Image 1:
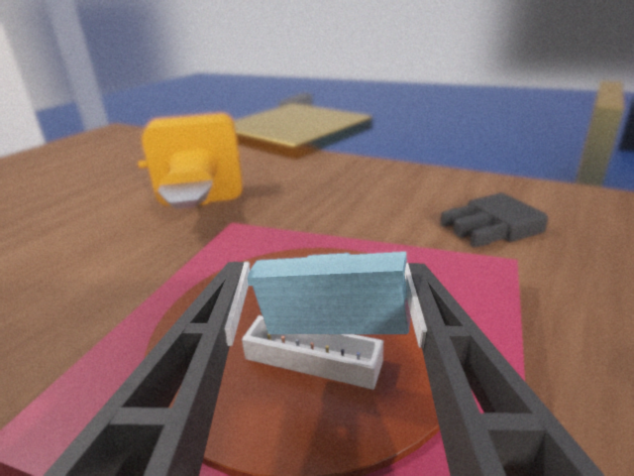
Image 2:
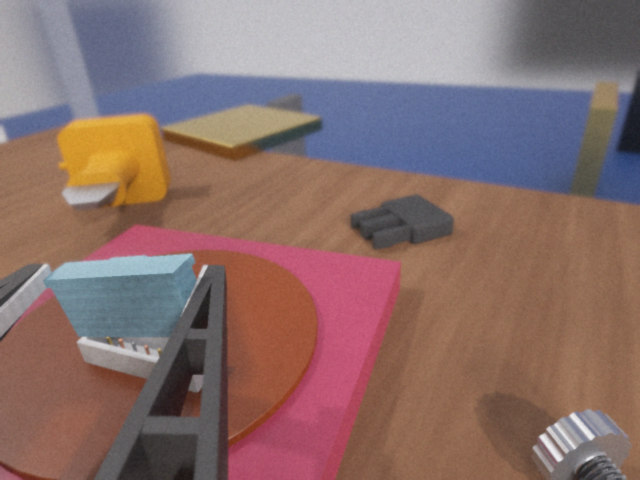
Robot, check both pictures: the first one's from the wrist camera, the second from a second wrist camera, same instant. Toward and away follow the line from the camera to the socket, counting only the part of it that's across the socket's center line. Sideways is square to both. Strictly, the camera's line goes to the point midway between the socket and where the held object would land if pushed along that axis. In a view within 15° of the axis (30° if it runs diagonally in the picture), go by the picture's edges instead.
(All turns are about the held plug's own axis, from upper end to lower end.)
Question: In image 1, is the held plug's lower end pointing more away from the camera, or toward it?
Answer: Away

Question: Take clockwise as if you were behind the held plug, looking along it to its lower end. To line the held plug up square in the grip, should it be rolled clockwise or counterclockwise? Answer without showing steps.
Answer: Counterclockwise
